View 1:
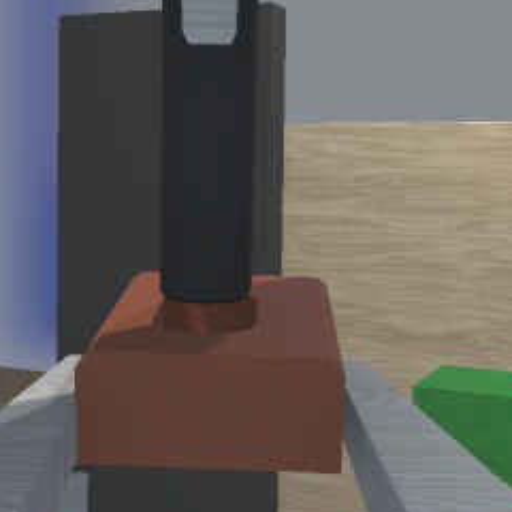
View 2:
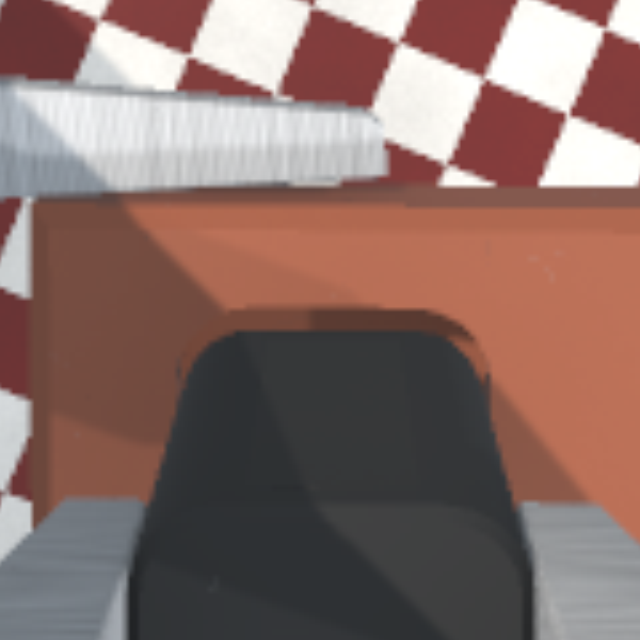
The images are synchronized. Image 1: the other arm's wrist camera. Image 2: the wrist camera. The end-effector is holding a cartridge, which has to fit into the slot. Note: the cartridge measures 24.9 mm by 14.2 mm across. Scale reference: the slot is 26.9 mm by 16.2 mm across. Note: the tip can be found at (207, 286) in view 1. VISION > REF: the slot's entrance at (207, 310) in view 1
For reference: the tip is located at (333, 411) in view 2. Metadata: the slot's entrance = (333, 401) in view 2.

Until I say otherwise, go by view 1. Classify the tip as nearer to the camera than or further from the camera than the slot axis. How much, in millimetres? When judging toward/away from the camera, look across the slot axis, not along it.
0.0 mm
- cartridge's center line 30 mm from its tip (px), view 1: (211, 100)
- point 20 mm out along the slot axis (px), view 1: (209, 189)
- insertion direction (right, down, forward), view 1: [-0.02, 0.99, 0.16]
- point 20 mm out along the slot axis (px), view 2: (332, 457)
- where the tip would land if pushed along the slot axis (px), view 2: (333, 401)
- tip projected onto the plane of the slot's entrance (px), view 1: (207, 310)
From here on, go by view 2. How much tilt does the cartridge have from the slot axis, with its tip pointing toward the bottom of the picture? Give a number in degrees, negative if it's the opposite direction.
0
